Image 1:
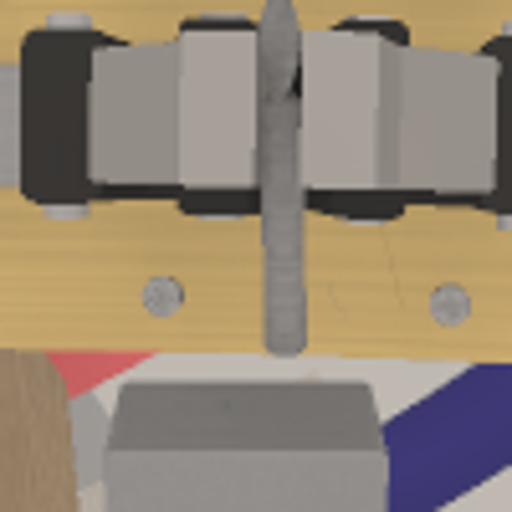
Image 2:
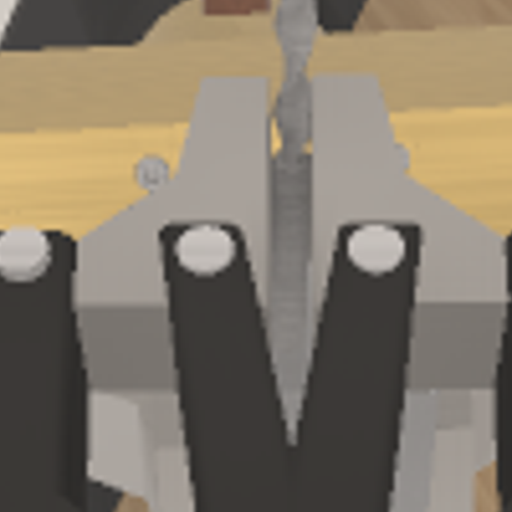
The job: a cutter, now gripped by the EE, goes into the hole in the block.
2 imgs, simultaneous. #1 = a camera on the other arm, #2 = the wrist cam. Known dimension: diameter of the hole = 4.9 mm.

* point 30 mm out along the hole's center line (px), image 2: [360, 104]
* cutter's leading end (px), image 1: [285, 350]
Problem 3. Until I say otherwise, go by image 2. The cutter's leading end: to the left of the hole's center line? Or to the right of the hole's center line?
left
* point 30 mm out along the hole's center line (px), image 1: [201, 63]
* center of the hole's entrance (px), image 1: [204, 405]
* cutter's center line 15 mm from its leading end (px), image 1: [282, 187]
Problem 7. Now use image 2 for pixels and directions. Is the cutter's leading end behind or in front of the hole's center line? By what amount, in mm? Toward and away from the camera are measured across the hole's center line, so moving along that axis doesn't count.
5 mm in front
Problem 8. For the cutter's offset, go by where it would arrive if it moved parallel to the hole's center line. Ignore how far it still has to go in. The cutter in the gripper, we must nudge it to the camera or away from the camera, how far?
Away from the camera, 5 mm.
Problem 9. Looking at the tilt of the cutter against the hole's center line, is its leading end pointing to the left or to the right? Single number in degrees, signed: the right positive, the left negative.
-1
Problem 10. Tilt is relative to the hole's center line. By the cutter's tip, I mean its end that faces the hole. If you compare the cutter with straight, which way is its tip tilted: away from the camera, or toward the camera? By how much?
Toward the camera, 3 degrees
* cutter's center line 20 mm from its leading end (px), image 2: [291, 181]
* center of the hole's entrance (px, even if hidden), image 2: [352, 337]
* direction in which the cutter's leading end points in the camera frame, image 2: [-0.02, 0.83, 0.55]
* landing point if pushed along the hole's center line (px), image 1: [285, 391]
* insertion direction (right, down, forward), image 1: [0.00, 0.90, 0.44]
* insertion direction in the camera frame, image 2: [0.00, 0.80, 0.59]
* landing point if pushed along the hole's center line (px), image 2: [286, 369]
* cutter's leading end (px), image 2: [286, 342]
